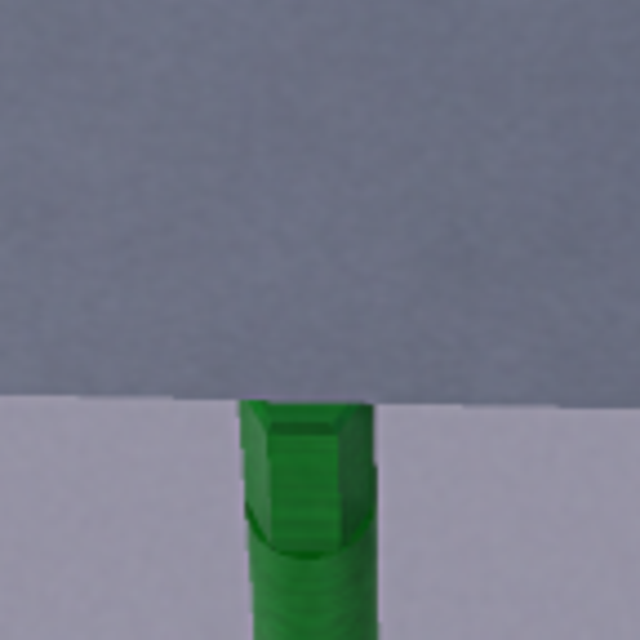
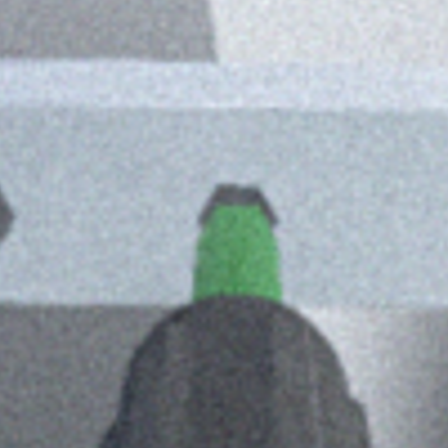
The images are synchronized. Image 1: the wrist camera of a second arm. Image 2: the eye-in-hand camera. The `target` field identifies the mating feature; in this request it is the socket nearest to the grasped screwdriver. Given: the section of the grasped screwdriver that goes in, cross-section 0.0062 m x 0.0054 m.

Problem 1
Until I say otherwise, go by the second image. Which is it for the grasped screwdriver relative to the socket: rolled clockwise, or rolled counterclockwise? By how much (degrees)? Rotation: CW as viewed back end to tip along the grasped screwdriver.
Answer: 0 degrees

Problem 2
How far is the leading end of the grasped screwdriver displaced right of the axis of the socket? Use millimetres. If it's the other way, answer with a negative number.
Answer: 0.0
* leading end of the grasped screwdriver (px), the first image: (305, 376)
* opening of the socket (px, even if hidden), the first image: (299, 261)
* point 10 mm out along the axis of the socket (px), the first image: (305, 396)
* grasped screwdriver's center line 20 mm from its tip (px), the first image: (315, 609)
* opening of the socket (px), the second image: (237, 220)
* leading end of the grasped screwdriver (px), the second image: (237, 241)
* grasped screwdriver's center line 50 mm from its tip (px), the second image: (235, 403)
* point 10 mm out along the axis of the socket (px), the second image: (237, 245)
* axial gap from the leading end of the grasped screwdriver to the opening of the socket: 8.5 mm
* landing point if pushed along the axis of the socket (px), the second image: (237, 220)
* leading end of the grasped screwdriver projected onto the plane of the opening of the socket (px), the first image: (300, 261)
